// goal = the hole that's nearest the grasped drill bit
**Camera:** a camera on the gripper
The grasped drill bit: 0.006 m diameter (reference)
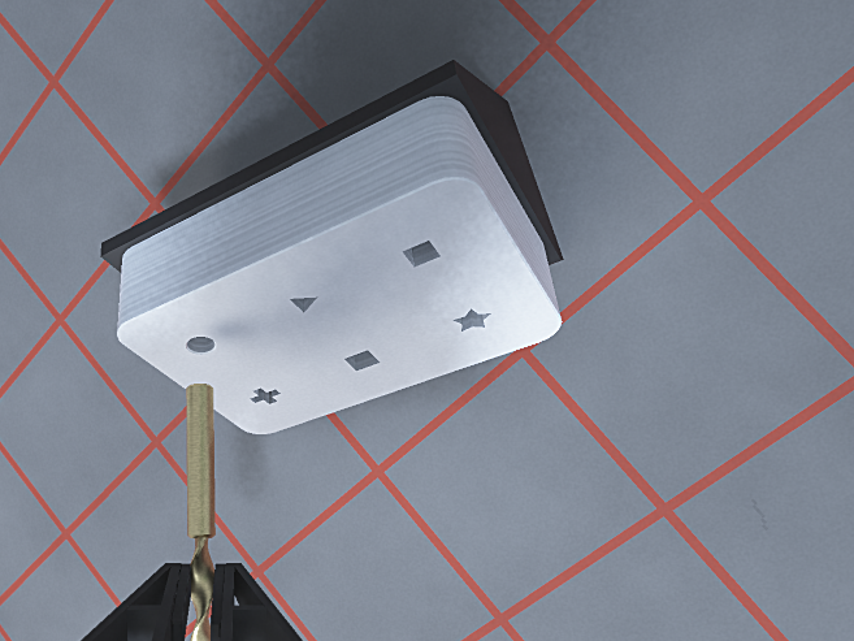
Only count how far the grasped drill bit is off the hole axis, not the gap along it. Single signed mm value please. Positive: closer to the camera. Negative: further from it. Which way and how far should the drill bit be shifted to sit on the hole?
-2
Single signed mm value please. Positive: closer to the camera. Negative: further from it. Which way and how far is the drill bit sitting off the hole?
2
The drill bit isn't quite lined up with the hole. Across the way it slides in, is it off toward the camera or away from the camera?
toward
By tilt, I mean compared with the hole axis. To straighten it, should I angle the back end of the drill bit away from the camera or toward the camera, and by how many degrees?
Toward the camera, 21 degrees
